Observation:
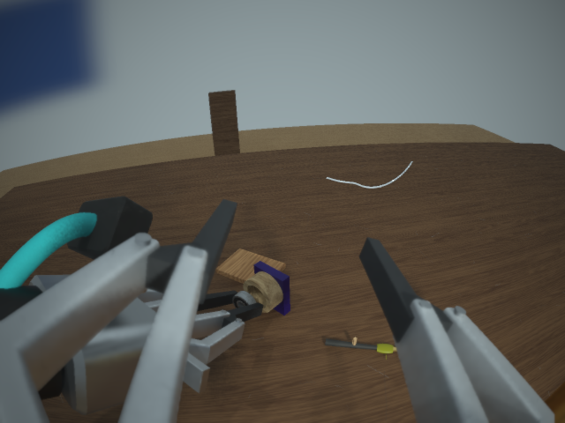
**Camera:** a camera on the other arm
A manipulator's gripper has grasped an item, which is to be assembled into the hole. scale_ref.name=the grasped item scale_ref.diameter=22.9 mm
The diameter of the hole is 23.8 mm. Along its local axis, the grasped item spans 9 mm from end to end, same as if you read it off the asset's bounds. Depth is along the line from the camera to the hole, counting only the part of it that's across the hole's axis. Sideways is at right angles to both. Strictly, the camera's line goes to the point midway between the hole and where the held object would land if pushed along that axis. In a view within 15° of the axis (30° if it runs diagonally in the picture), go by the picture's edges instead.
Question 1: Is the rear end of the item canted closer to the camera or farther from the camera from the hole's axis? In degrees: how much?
6° closer
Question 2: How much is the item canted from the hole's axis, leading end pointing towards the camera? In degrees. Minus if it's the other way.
-6
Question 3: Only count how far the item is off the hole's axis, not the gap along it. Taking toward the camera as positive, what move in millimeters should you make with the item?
6 mm
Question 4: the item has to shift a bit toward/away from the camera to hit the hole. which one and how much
toward, 6 mm
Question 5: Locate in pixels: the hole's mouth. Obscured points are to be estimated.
(256, 296)
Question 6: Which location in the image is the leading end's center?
(247, 300)
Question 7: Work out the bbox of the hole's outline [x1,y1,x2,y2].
[247, 285, 265, 307]
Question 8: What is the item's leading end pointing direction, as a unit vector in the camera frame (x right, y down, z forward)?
[0.56, -0.38, 0.73]
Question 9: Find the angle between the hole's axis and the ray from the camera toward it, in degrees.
62
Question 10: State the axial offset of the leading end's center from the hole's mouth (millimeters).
7
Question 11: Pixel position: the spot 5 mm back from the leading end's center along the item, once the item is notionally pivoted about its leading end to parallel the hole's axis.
(243, 303)
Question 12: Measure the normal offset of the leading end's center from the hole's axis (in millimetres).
7
